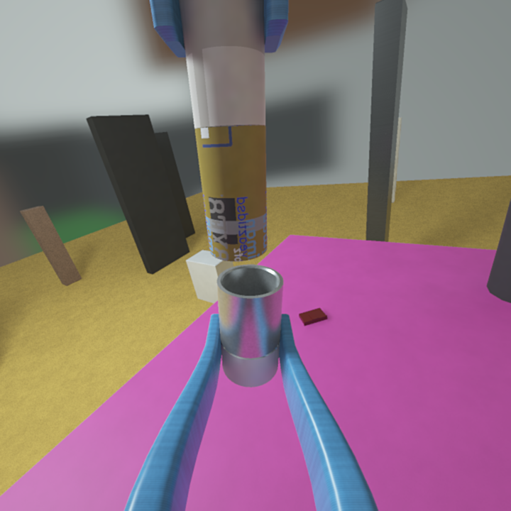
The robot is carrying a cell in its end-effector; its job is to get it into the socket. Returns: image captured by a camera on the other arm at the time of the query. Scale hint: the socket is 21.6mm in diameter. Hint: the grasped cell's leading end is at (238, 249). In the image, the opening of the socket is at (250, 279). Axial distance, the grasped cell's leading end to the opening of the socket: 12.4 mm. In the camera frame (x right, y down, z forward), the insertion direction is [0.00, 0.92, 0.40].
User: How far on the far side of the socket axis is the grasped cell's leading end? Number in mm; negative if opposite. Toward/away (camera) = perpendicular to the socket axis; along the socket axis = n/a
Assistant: 0.6
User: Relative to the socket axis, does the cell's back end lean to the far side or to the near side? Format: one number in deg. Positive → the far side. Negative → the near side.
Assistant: -1.1
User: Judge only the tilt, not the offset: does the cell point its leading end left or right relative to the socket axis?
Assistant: right
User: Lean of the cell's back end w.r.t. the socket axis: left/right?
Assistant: left
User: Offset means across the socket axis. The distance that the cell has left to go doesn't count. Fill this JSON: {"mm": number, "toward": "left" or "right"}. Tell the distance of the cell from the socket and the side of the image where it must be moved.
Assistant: {"mm": 4.2, "toward": "right"}
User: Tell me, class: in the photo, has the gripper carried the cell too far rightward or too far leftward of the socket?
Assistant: It has carried it too far leftward.
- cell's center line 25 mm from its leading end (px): (233, 179)
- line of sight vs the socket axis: 59.9°
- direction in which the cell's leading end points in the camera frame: [0.04, 0.91, 0.42]
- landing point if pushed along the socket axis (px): (239, 278)
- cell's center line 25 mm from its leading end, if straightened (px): (237, 178)
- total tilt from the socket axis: 2.6°
